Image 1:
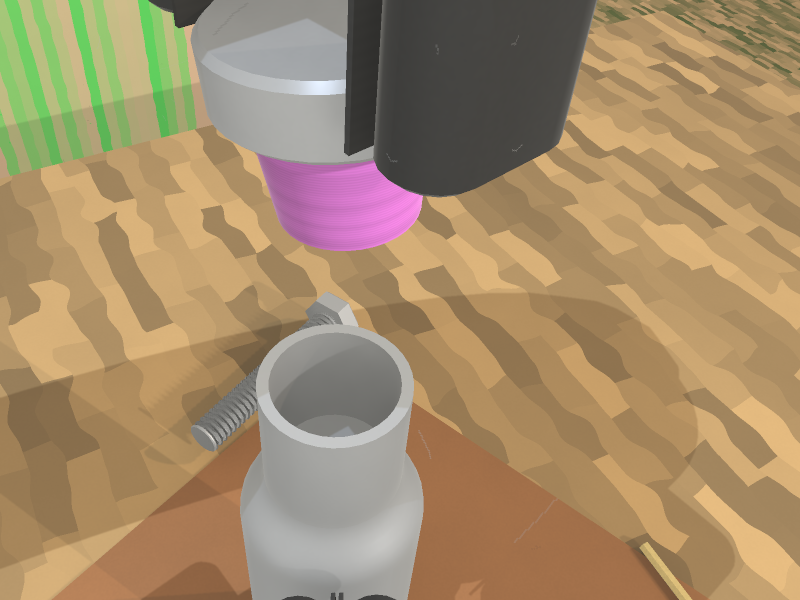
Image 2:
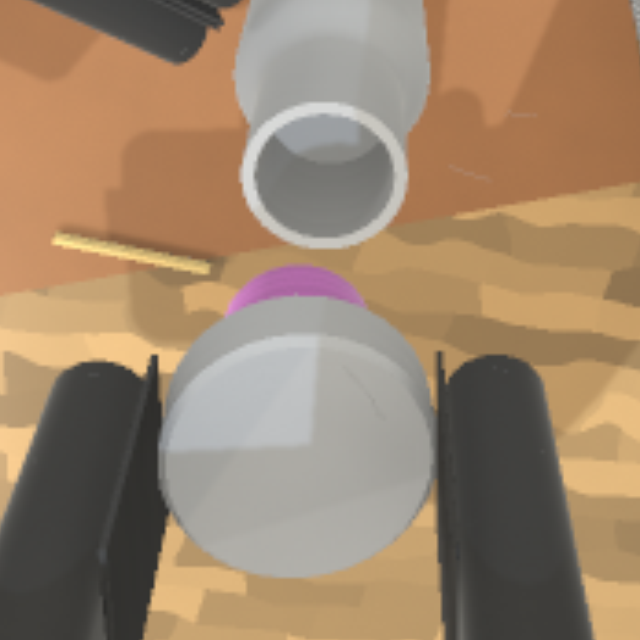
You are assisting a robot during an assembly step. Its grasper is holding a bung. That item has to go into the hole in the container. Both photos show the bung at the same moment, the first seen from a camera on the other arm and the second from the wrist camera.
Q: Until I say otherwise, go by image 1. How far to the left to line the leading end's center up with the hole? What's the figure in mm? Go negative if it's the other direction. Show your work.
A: Leading end at (349, 203), hole at (335, 381)
Gap along the axis ≈ 41.6 mm
Pushed straight in, it lands at (342, 389)
Its miss has a component of 7.2 px to the right
Scale that way ≈ 5.64 px/mm
Offset = 7.2 / 5.64 = 1.3 mm
Answer: 1.3
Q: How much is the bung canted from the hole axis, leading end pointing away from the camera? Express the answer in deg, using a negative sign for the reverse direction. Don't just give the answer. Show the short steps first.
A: If it were straight, the bung would be seen about 52° from end-on
It's seen about 53° from end-on
Its rear end leans 53 - 52 = 1° further from the camera, so its leading end points nearer to the camera
Answer: -1
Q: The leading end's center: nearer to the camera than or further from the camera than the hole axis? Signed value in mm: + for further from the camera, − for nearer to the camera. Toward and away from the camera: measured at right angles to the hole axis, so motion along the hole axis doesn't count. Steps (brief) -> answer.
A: Image 1: leading end at (349, 203), hole at (335, 381)
Image 2: leading end at (296, 331), hole at (324, 177)
Let g be the gap along the axis, d the offset away from image 1's camera, and s the offset to the right in image 1
s ≈ 1.3 mm
In image 1 it looks 24.6 mm out along the axis: 0.63 g + 0.78 d - 0.01 s = 24.6
In image 2 it looks -2.2 mm across the axis (right is positive): 0.82 d - 0.57 s = -2.2
Solving: g = 41.3 mm, d = -1.8 mm
Answer: -1.8
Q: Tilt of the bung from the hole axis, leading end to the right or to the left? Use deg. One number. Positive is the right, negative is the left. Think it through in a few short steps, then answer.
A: Leading end at (349, 203)
20 mm back along its center line: (337, 71)
If it were straight, that would be at (353, 72)
The difference has a component of 16.6 px to the left
At about 8.31 px/mm, that's 16.6 / 8.31 = 2.0 mm
Its rear end leans asin(2.0 / 20) = 6° that way, so its leading end points to the right
Answer: 6
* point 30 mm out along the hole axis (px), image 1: (338, 257)
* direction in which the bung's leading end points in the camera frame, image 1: [0.03, 0.71, 0.70]
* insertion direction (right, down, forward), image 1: [-0.07, 0.70, 0.71]
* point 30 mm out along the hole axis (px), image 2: (316, 281)
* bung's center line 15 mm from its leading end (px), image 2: (298, 399)
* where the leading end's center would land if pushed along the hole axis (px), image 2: (311, 176)
